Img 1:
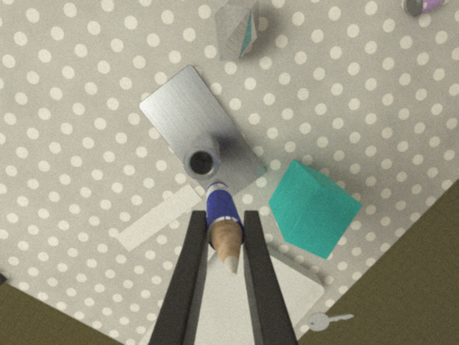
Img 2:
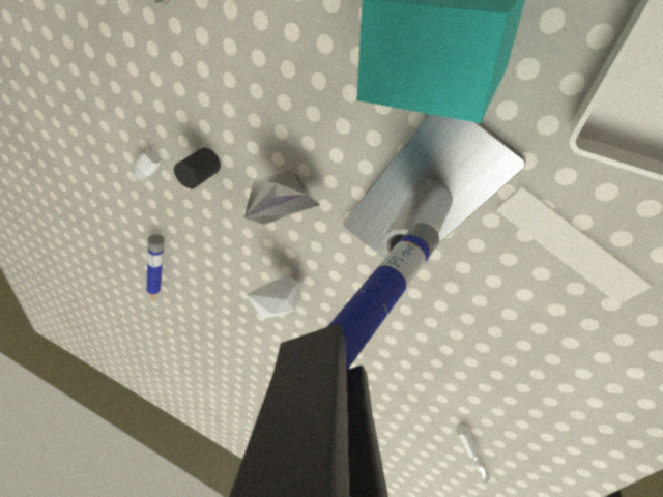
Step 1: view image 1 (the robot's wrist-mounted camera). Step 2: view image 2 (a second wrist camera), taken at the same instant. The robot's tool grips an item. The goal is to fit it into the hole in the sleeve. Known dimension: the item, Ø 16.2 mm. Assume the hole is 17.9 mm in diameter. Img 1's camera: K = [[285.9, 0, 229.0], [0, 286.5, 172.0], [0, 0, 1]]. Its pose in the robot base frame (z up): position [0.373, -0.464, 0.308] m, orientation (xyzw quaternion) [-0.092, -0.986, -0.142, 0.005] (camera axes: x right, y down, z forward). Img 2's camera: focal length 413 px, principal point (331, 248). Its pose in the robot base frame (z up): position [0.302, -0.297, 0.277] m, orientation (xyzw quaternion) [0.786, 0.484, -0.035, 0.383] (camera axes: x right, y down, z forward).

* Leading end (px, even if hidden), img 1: (217, 189)
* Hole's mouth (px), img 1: (201, 163)
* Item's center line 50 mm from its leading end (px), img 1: (220, 207)
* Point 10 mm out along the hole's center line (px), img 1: (200, 167)
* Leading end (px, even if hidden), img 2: (425, 235)
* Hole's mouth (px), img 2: (404, 249)
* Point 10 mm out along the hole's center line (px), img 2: (398, 259)
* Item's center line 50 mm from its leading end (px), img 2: (377, 296)
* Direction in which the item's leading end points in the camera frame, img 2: [0.55, -0.54, 0.64]
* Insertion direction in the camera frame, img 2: [0.43, -0.57, 0.70]
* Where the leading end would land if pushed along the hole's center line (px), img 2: (429, 227)
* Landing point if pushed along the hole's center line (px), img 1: (217, 186)
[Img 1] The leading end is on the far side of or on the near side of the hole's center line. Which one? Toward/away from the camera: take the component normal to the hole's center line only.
Far side
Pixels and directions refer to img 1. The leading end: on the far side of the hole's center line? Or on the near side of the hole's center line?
Far side
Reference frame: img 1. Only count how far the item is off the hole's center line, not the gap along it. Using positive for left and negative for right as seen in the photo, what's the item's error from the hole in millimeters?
-13.9 mm
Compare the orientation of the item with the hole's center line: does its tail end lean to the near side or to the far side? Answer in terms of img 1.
Near side
